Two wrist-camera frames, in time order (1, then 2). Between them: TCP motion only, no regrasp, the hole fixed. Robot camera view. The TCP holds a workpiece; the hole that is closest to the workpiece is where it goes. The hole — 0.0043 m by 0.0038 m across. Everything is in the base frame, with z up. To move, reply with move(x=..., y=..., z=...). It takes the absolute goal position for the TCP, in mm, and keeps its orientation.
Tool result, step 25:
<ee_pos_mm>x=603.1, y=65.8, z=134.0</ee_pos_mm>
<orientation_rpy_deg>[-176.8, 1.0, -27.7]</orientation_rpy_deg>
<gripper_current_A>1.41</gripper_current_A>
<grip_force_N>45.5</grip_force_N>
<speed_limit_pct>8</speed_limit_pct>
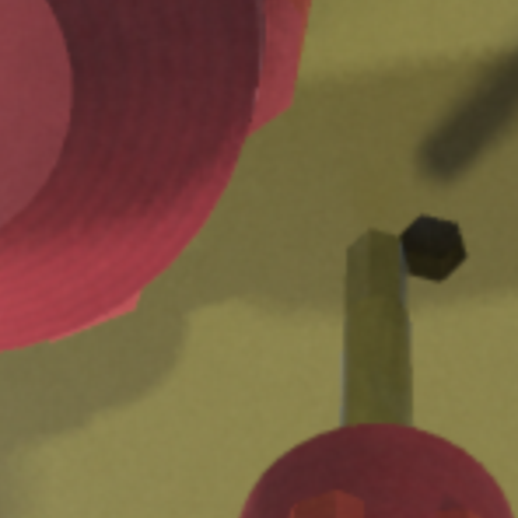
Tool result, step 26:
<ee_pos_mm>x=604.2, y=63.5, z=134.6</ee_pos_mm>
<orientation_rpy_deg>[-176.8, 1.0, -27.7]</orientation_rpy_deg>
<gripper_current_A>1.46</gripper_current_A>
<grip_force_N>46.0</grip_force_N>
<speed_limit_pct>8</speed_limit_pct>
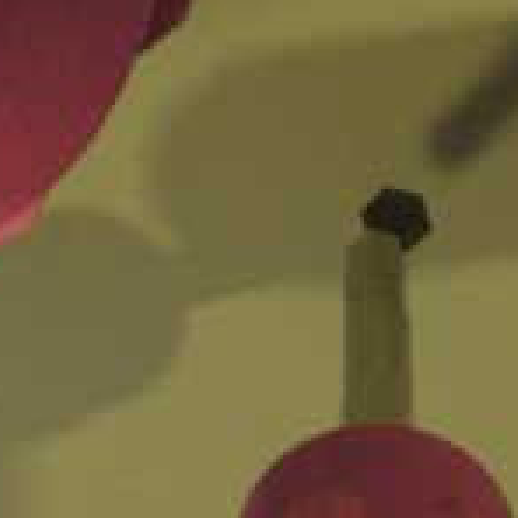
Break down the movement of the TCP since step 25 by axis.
x=1.1, y=-2.3, z=0.6
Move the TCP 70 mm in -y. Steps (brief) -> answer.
Now at x=604.2, y=63.5, z=134.6
Move by x=0.0, y=-70.0, z=0.0
x: 604.2 + 0.0 = 604.2
y: 63.5 - 70.0 = -6.5
z: 134.6 + 0.0 = 134.6
=> move(x=604.2, y=-6.5, z=134.6)
